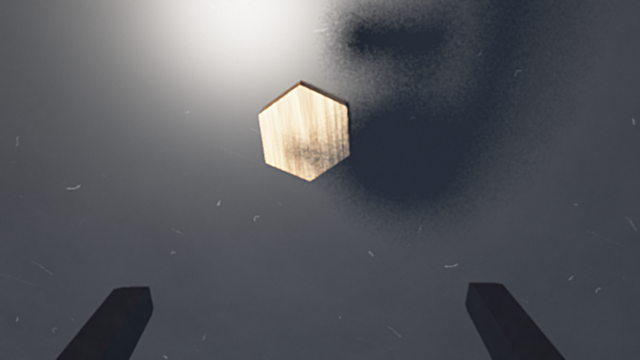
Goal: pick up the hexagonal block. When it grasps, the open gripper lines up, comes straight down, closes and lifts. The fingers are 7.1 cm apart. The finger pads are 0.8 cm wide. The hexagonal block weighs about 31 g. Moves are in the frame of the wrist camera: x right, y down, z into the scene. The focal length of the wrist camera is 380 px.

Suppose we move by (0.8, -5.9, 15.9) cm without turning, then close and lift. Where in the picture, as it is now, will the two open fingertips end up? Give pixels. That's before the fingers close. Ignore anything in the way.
(274, 129) and (384, 128)

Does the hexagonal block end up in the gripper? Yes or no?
No
